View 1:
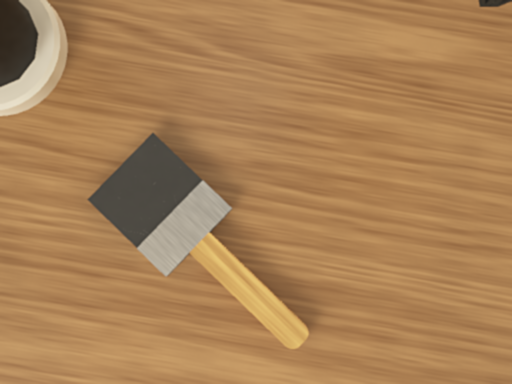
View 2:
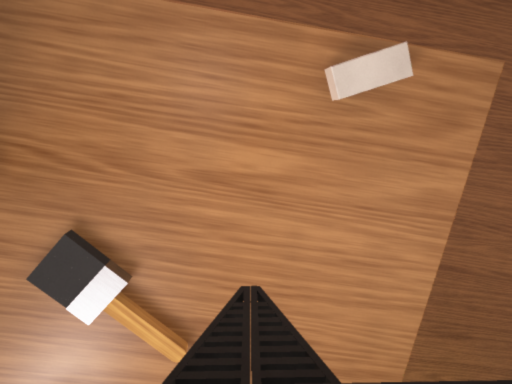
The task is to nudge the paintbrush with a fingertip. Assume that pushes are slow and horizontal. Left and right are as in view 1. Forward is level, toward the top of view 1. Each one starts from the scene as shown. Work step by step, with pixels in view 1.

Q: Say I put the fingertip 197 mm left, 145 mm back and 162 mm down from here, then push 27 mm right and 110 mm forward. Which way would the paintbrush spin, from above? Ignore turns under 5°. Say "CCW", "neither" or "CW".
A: Center of mass: (190, 233)
Path: (104, 306) to (148, 138)
Looking along the push, its line passes 42 mm left of the center of mass.
Pushing on the left turns it clockwise.
Answer: CW

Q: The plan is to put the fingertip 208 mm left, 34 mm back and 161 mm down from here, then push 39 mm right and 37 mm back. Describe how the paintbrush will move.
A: Center of mass: (190, 233)
Path: (90, 137) to (148, 193)
Looking along the push, its line passes 1 mm right of the center of mass.
That leaves almost no lever to turn it.
Answer: It slides along with almost no turn.
